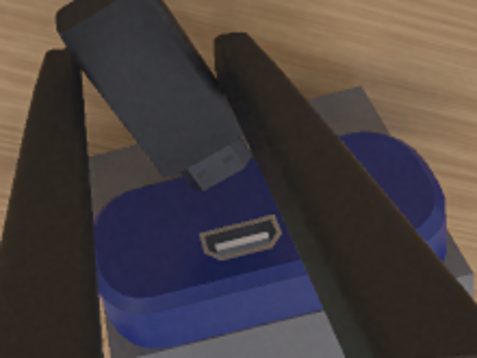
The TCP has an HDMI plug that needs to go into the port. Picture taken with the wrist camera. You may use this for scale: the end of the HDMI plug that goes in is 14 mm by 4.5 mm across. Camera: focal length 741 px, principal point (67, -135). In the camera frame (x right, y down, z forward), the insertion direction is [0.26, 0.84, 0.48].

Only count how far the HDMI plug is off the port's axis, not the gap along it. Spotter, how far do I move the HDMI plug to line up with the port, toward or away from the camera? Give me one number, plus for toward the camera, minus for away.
+6.0 mm

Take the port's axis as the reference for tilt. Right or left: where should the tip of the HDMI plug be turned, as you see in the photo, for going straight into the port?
left

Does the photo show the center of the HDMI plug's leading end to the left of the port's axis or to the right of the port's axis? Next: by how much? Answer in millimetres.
Left, 0.7 mm

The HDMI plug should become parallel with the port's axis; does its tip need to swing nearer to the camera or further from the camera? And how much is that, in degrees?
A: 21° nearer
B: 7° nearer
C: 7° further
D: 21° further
C

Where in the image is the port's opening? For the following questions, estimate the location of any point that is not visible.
(241, 238)

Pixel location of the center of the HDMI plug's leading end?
(221, 172)

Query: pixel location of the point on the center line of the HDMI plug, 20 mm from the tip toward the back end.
(174, 106)

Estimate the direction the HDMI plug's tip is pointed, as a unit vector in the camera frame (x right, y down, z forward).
[0.53, 0.78, 0.32]

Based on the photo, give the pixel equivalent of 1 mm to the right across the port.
4.9

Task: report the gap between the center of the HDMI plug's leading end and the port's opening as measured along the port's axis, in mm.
13.9 mm

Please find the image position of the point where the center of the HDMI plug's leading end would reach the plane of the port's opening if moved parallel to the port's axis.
(231, 213)
